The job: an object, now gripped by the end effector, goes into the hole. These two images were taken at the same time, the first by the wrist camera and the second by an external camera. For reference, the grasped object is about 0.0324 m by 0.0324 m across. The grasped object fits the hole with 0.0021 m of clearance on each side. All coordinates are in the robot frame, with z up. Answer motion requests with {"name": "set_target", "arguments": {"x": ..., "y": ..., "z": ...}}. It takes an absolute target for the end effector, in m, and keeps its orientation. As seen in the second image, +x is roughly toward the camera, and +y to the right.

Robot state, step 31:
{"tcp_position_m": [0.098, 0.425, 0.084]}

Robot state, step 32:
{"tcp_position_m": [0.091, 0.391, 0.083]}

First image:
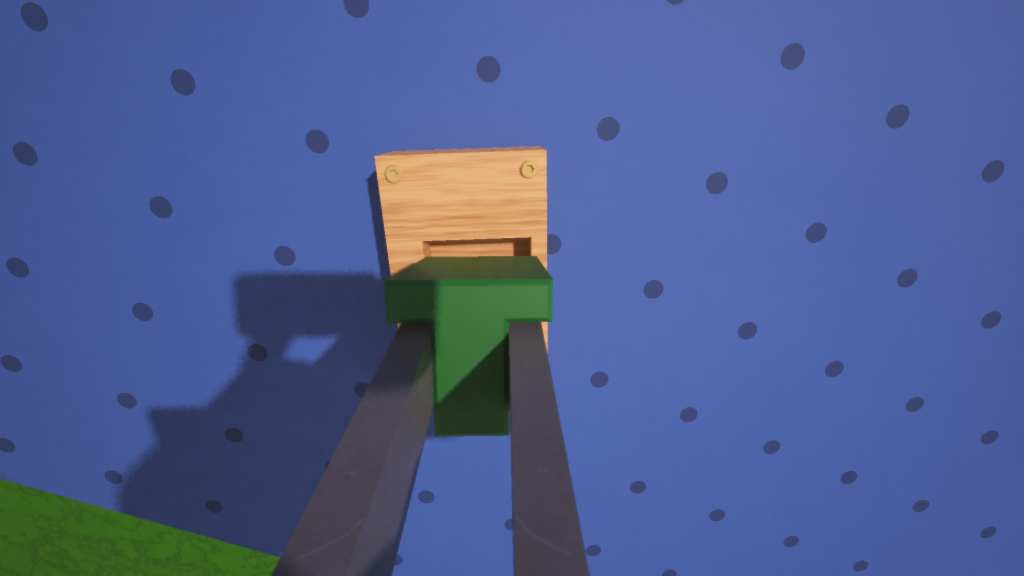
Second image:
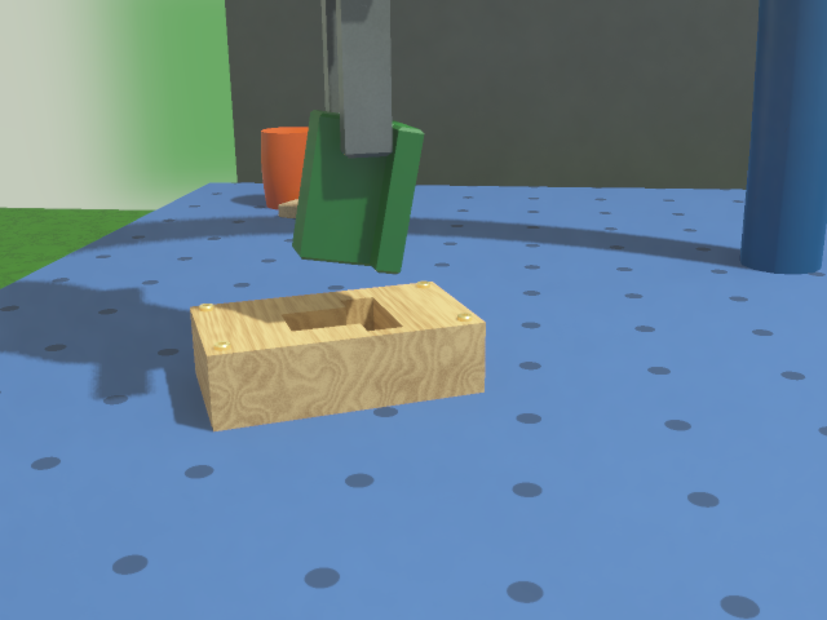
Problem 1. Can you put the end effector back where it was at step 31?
{"name": "set_target", "arguments": {"x": 0.098, "y": 0.425, "z": 0.084}}
